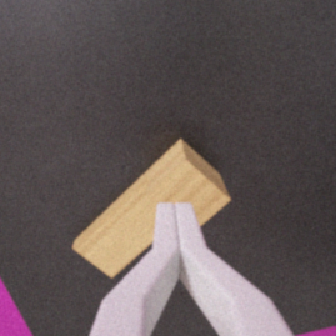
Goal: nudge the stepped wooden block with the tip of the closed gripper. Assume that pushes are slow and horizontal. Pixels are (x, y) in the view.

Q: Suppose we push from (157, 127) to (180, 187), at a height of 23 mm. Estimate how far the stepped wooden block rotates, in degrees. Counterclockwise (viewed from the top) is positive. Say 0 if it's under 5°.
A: -22
